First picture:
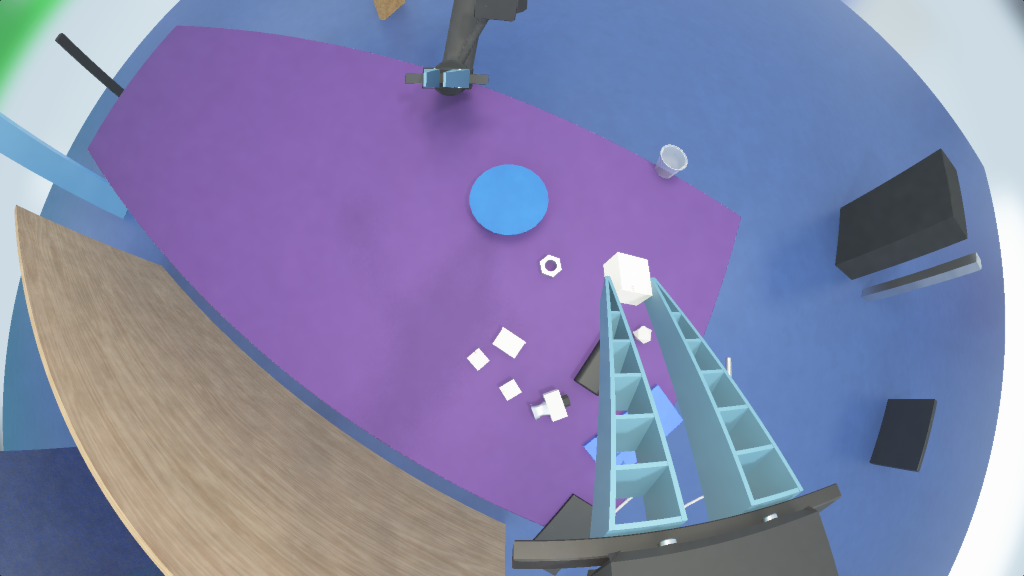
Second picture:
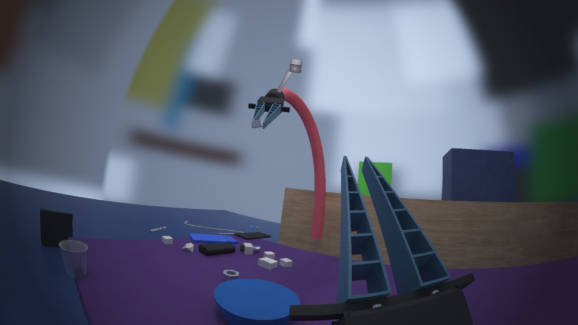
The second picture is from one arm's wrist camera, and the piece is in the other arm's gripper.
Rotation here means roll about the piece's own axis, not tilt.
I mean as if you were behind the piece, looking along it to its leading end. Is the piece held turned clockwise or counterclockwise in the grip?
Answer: clockwise
